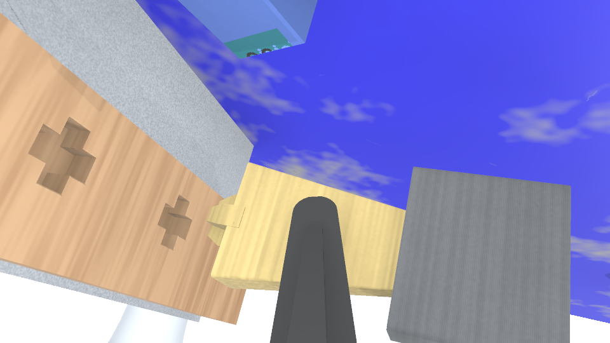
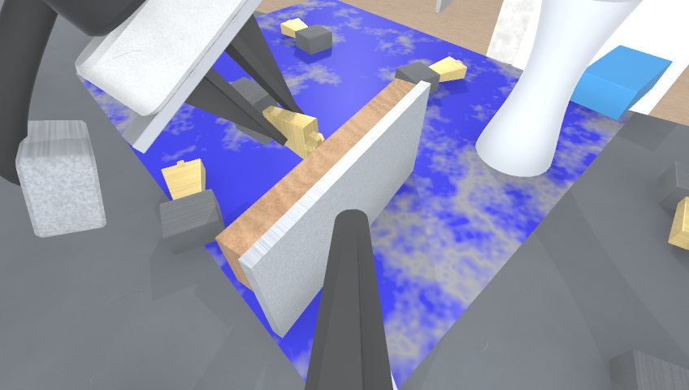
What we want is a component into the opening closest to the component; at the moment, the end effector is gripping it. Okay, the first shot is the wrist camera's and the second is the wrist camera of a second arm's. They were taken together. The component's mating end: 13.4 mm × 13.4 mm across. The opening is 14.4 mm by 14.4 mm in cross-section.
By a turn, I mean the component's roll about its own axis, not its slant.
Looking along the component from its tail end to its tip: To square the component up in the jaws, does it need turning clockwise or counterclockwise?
clockwise
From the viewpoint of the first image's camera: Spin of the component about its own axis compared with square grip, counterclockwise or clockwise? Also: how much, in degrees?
counterclockwise, 24 degrees
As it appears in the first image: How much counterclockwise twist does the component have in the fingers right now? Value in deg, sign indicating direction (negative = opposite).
+24
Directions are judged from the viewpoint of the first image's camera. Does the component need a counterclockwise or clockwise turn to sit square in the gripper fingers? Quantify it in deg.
clockwise, 24 degrees
